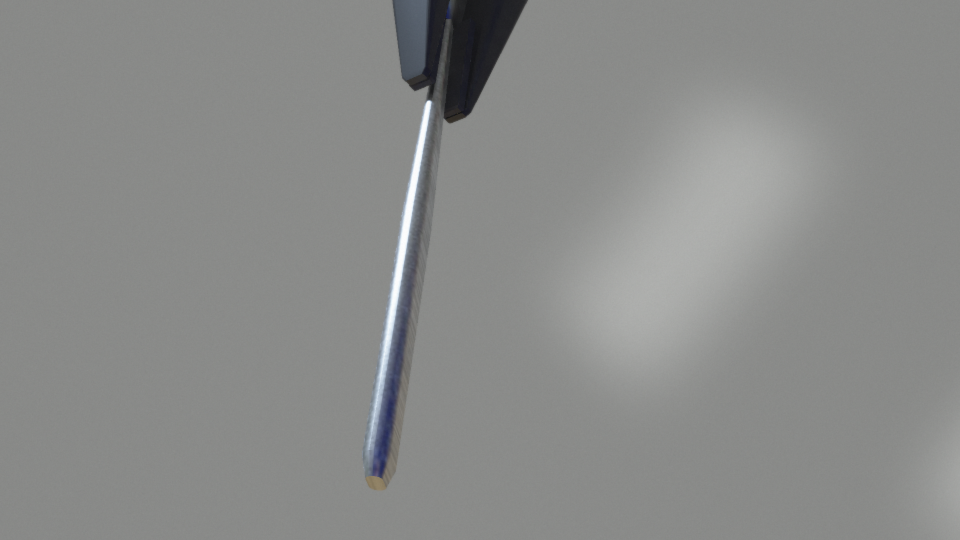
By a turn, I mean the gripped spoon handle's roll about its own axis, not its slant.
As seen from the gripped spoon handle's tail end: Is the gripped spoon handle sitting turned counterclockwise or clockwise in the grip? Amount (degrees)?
Counterclockwise, 30°

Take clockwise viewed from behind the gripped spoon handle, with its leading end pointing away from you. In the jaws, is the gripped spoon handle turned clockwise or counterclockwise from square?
Counterclockwise
